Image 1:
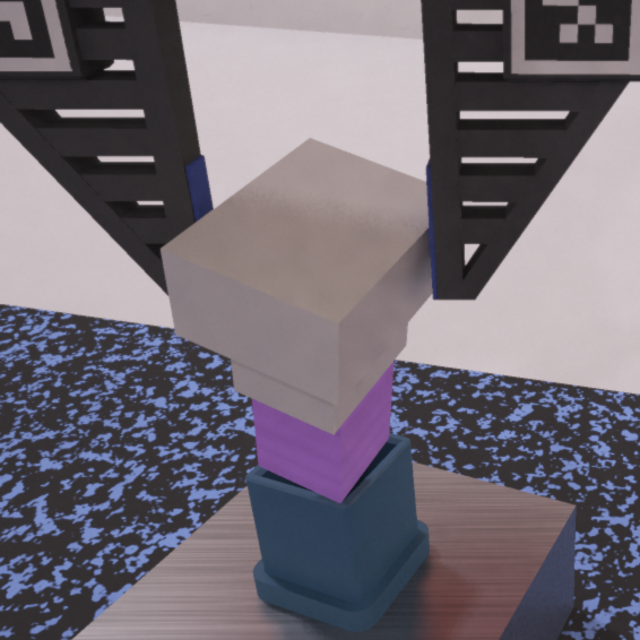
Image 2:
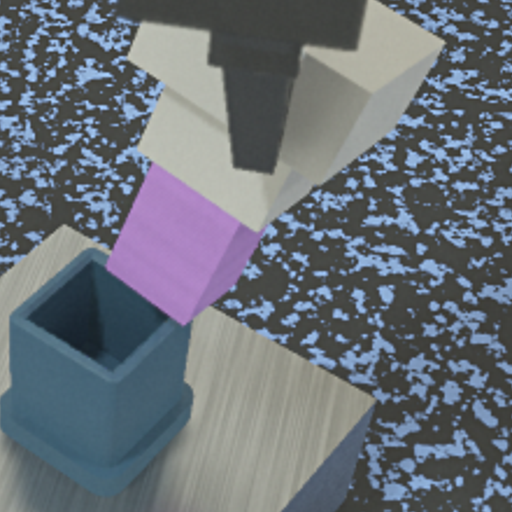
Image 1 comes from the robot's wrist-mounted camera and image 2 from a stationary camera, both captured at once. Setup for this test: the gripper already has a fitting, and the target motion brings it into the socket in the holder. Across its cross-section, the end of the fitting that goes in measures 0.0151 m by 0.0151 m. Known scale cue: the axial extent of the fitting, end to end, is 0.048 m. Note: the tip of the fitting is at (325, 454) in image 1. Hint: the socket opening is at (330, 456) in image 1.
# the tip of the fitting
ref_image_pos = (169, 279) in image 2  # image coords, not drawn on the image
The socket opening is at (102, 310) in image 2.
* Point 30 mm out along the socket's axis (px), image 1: (309, 307)
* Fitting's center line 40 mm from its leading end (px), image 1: (323, 268)
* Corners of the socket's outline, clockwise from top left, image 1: (260, 472), (318, 421), (396, 441), (343, 497)
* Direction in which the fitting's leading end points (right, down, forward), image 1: [-0.16, 0.73, 0.67]
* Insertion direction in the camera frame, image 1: [0.00, 0.89, 0.46]
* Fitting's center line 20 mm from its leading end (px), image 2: (221, 176)
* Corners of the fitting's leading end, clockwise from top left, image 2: (107, 269), (156, 235), (229, 288), (183, 325)
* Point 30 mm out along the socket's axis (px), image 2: (112, 162)
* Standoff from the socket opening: 7.6 mm
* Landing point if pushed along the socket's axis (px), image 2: (165, 313)
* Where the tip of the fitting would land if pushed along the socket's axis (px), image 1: (331, 490)

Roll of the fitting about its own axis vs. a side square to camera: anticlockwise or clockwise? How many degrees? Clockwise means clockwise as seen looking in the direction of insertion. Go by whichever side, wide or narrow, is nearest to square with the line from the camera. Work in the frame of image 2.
Clockwise, 16.3 degrees

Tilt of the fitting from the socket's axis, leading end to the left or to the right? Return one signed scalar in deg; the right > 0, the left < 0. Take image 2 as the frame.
-16.3

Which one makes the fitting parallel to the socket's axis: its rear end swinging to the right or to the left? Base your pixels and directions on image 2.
Left

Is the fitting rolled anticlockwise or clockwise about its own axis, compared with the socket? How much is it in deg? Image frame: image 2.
Anticlockwise, 1.5 degrees

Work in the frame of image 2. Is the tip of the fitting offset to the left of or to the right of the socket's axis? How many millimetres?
Right, 9.8 mm

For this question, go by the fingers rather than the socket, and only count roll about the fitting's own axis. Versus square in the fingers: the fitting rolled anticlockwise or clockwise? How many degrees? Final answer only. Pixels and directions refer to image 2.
Clockwise, 23.0 degrees

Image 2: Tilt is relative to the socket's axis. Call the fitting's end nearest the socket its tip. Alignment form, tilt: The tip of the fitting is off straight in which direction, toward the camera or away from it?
The tip is off straight by 6.7° toward the camera.
